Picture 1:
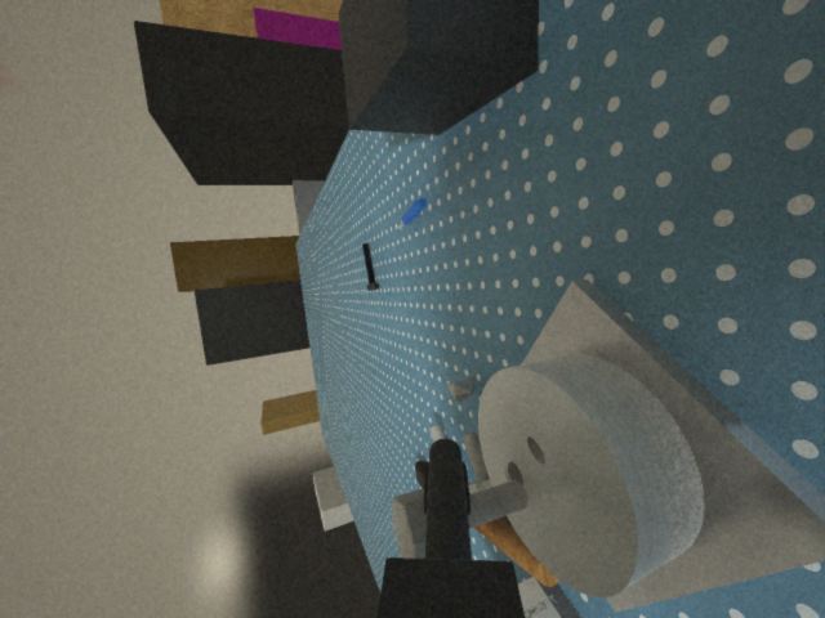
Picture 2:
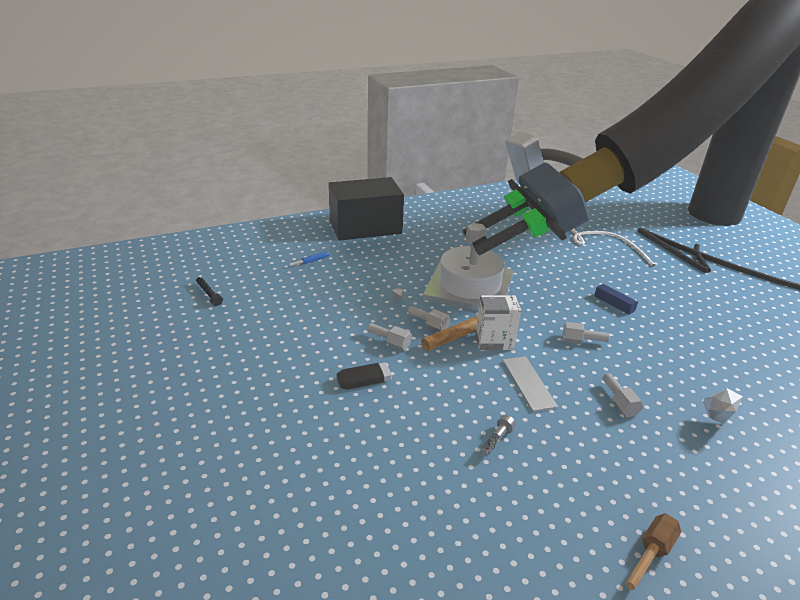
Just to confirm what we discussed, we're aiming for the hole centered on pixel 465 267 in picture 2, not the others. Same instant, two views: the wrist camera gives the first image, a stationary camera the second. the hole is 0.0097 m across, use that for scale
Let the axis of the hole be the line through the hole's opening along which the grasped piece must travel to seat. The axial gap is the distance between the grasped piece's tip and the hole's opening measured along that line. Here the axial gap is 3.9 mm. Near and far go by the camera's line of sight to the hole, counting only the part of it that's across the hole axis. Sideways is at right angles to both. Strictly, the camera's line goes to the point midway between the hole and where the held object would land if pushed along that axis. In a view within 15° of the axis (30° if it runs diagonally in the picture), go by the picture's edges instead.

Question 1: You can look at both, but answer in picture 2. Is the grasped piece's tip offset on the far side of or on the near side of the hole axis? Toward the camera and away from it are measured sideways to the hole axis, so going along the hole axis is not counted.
far side

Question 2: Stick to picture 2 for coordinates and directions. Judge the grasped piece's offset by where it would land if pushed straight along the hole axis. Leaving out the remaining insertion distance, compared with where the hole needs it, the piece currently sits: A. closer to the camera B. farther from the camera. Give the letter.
B

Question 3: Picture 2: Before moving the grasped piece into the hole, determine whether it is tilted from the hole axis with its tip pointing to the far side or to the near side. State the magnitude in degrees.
2° to the near side

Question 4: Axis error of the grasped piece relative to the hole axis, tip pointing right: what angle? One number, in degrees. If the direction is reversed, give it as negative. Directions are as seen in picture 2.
+2

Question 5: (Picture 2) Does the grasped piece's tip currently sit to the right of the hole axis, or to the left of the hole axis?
right
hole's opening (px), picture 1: [513, 475]
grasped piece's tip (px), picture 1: [520, 493]
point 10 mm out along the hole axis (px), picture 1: [491, 483]
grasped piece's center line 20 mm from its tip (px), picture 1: [472, 509]
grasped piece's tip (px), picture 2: [473, 263]
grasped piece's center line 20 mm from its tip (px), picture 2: [474, 247]
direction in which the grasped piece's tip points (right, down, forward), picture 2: [0.00, 0.85, 0.52]
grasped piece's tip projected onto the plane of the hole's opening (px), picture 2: [473, 266]
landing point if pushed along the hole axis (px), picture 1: [529, 490]
